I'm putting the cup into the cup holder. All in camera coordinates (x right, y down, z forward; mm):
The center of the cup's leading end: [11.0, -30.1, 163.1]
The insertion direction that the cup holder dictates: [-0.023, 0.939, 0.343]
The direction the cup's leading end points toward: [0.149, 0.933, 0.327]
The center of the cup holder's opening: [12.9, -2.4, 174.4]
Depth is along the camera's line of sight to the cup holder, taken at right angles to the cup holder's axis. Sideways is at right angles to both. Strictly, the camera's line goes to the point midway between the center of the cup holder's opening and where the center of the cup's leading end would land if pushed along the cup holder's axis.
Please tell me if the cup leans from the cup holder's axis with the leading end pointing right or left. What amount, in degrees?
right, 10°
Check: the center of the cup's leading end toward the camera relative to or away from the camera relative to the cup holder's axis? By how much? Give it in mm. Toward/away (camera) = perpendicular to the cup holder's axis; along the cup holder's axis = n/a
toward, 1.3 mm
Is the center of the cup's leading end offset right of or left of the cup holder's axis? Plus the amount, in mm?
left, 2.5 mm
